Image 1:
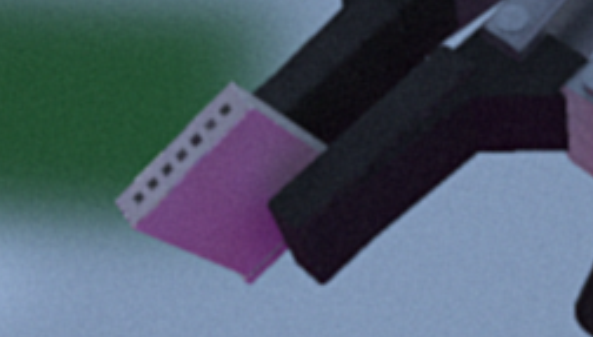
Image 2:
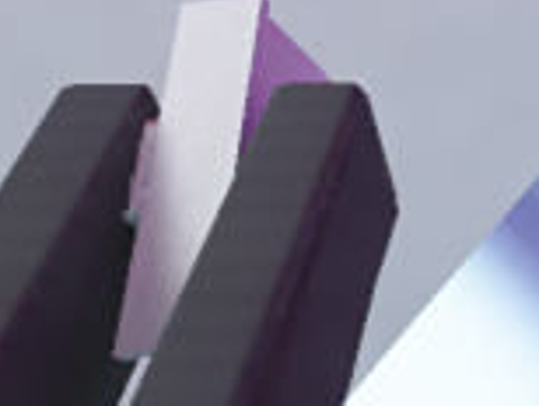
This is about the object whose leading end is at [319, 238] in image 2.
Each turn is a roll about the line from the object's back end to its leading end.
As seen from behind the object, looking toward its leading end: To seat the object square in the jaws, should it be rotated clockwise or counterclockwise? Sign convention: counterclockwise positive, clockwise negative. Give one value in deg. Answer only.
-9
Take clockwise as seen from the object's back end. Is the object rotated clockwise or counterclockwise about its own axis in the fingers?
Counterclockwise
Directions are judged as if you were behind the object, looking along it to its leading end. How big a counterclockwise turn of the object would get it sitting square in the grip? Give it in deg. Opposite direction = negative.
-9
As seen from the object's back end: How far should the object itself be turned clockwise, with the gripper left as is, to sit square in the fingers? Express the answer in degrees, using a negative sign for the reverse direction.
9
